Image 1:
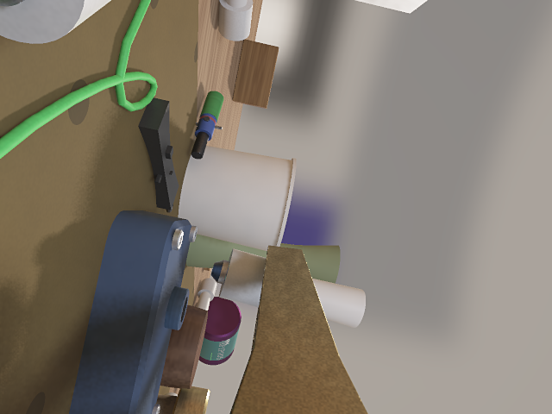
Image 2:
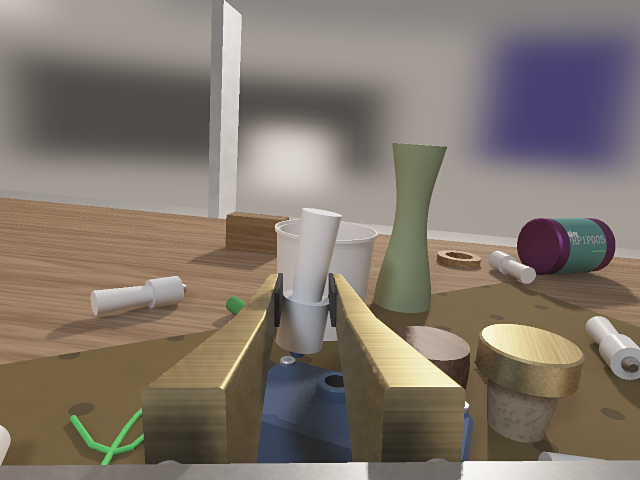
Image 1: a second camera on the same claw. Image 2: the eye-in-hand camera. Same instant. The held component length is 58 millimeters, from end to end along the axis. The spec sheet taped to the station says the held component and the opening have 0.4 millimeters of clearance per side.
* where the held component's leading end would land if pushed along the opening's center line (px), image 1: [193, 265]
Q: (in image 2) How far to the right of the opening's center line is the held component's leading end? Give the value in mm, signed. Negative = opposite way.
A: -16.4
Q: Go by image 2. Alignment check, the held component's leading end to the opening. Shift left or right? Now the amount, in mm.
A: right, 16.4 mm
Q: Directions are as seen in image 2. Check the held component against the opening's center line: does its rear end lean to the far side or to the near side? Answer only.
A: far side
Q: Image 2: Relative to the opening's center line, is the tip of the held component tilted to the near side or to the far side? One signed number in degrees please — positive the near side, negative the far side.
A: 2
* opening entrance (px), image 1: [184, 309]
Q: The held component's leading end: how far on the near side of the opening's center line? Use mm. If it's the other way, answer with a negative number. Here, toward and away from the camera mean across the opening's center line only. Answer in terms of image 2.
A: -4.4
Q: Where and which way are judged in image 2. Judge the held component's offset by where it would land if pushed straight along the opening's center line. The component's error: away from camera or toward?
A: Away from the camera.
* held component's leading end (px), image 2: [296, 355]
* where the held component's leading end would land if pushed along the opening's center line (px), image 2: [295, 372]
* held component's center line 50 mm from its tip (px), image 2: [318, 232]
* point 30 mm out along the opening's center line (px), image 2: [343, 308]
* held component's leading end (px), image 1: [212, 268]
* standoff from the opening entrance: 7.2 mm
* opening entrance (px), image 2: [336, 381]
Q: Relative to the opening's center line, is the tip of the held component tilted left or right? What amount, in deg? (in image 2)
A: left, 6°
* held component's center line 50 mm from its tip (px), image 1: [338, 303]
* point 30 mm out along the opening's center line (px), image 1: [263, 324]
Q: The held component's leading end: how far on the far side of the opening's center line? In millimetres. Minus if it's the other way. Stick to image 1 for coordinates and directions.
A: -5.0
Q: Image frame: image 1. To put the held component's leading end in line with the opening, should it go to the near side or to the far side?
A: far side
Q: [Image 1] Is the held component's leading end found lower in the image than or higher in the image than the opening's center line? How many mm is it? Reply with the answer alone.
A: higher, 16.2 mm
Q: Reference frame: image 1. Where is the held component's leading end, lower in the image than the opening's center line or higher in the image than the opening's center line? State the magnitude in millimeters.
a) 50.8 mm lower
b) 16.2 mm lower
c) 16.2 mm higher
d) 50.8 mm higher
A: c
